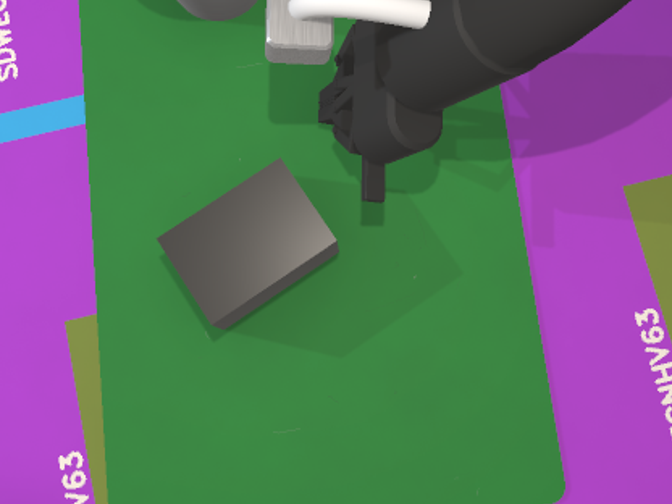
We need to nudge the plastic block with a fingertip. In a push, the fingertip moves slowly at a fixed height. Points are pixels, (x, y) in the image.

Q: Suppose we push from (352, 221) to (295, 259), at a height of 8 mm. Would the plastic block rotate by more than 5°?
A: Yes.
